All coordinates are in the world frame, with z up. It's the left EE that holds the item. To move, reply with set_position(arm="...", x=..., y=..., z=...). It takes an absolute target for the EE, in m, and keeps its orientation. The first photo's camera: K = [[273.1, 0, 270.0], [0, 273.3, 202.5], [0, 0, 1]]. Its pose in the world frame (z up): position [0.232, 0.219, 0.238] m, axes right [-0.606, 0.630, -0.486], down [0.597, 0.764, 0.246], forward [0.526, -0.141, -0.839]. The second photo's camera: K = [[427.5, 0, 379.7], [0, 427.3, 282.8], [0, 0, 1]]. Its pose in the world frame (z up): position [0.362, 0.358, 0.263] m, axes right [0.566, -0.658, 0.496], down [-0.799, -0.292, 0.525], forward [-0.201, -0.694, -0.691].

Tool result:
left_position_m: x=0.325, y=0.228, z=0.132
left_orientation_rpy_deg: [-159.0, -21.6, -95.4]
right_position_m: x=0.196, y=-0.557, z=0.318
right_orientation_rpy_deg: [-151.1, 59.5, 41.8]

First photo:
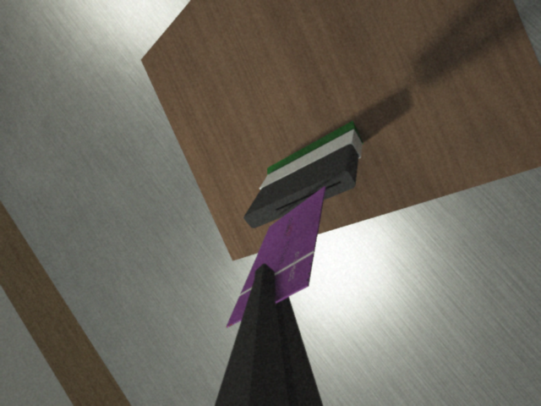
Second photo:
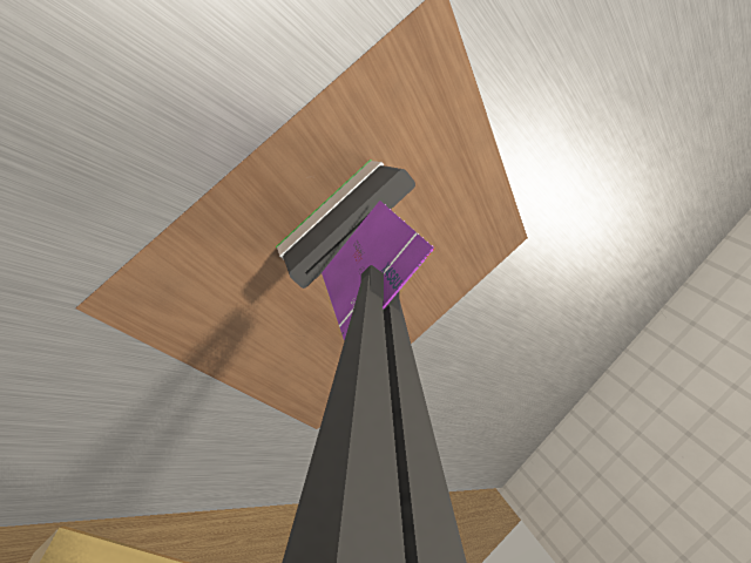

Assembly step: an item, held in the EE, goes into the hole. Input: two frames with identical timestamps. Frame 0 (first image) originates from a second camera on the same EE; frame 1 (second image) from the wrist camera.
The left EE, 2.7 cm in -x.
set_position(arm="left", x=0.298, y=0.228, z=0.132)
